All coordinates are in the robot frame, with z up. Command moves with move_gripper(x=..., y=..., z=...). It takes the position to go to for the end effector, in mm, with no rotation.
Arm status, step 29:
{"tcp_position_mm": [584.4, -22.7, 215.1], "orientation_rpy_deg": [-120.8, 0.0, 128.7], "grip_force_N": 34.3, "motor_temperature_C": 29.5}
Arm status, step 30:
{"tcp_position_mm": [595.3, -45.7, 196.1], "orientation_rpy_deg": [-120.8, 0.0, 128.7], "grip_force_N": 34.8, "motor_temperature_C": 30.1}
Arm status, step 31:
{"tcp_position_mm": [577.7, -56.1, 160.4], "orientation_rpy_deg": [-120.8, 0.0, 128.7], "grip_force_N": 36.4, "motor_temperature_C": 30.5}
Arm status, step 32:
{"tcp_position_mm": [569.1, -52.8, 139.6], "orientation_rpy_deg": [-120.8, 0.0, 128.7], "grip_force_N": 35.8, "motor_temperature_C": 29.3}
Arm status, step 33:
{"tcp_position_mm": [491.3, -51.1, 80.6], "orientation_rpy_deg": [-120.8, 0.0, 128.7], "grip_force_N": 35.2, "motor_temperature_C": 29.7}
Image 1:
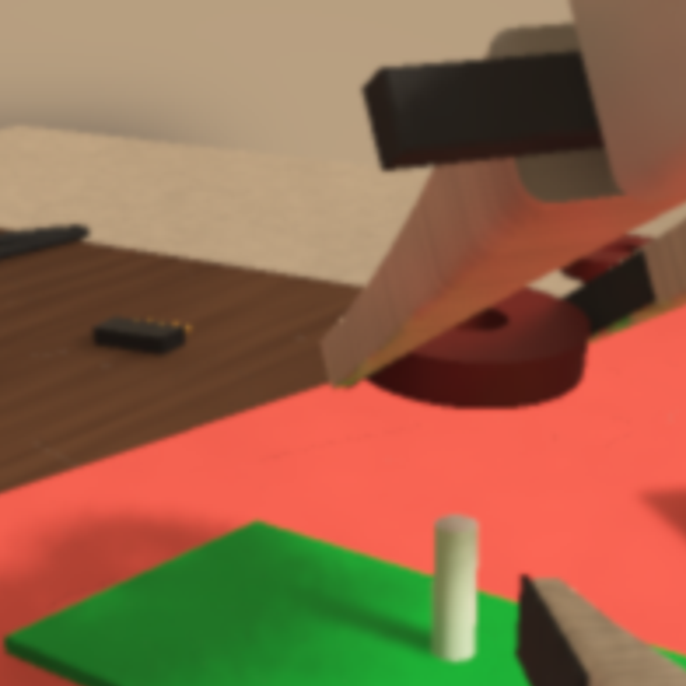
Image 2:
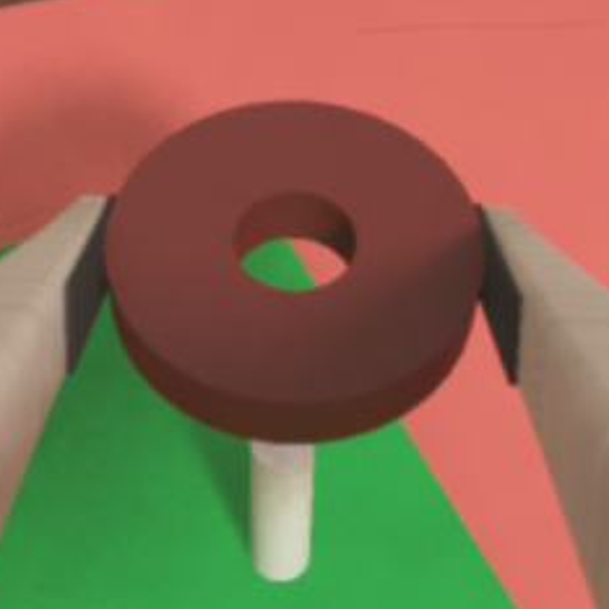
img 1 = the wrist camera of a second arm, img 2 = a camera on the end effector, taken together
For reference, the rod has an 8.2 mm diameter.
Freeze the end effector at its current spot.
move_gripper(x=491.3, y=-51.1, z=80.6)

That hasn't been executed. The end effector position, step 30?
[595.3, -45.7, 196.1]

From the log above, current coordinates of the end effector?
[491.3, -51.1, 80.6]
